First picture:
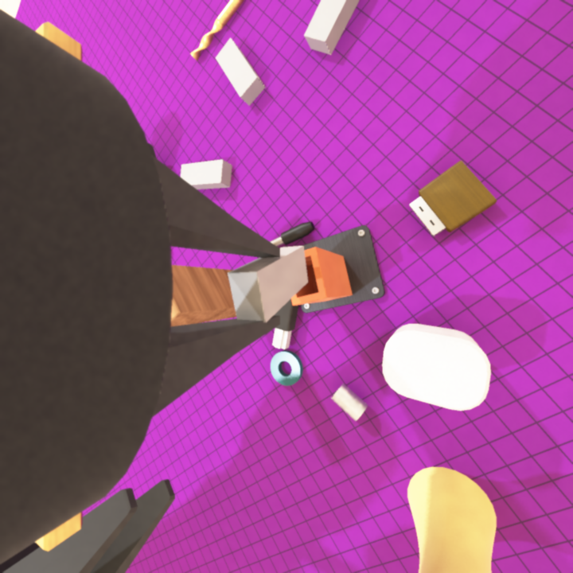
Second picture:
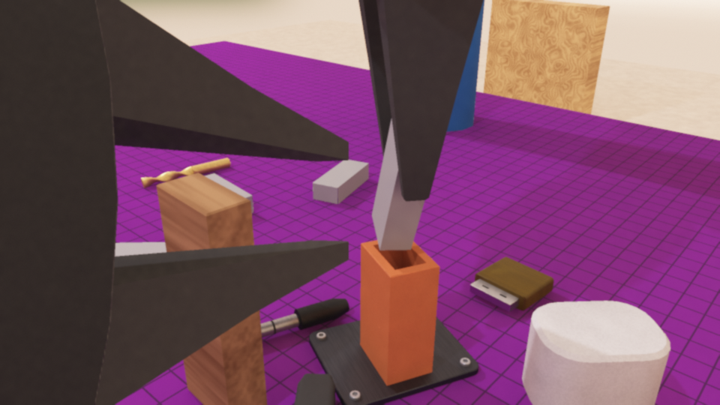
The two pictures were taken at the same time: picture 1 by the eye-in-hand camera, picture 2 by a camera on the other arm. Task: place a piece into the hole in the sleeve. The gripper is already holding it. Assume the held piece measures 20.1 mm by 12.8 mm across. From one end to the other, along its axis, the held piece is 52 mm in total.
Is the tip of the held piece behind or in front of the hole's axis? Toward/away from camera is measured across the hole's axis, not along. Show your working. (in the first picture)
The first picture: leading end at [295, 264], hole at [303, 276]
The second picture: leading end at [390, 232], hole at [399, 253]
Let g be the gap along the axis, d the offset away from the first picture's camera, and s the offset downward in the first picture
s ≈ -6.2 mm
In the first picture it looks 5.3 mm out along the axis: 0.42 g + 0.91 d + 0.04 s = 5.3
In the second picture it looks 8.6 mm out along the axis: 0.87 g - 0.06 d - 0.5 s = 8.6
Solving: g = 6.5 mm, d = 3.1 mm
So: behind

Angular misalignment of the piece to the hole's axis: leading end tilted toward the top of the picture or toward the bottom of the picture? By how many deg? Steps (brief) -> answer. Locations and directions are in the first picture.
Leading end at [295, 264]
50 mm back along its center line: [249, 295]
If it were straight, that would be at [237, 255]
The difference has a component of 38.6 px toward the bottom of the picture
At about 2.59 px/mm, that's 38.6 / 2.59 = 14.9 mm
Its rear end leans asin(14.9 / 50) = 17° that way, so its leading end points toward the top of the picture
So: up, 17°

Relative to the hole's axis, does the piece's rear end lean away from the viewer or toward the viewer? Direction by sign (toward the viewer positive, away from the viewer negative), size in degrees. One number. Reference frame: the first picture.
+7

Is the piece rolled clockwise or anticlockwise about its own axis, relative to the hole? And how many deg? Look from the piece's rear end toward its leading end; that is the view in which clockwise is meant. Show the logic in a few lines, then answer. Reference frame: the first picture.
Across its leading end, its midline runs from [292, 246] to [297, 282]
Matched to the hole, that would run from [288, 247] to [301, 281]
So it's rolled about 13° clockwise
So: clockwise, 13°
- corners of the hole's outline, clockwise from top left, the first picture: [289, 262], [310, 255], [318, 292], [296, 297]
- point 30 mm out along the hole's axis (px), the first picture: [277, 274]
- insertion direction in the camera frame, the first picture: [0.47, 0.00, 0.88]
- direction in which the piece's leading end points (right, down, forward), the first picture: [0.38, -0.31, 0.87]
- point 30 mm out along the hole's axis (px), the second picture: [401, 186]
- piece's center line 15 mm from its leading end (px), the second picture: [397, 205]
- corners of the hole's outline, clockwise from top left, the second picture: [372, 245], [402, 239], [426, 262], [395, 270]
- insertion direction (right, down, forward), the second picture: [-0.01, 0.91, 0.42]
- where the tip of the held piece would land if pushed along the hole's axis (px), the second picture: [390, 246]
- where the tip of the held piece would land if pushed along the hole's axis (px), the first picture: [300, 265]

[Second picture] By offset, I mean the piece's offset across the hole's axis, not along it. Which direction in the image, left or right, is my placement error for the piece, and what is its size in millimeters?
Left, 3.7 mm

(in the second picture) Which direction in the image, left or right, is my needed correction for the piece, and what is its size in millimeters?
Right, 3.7 mm
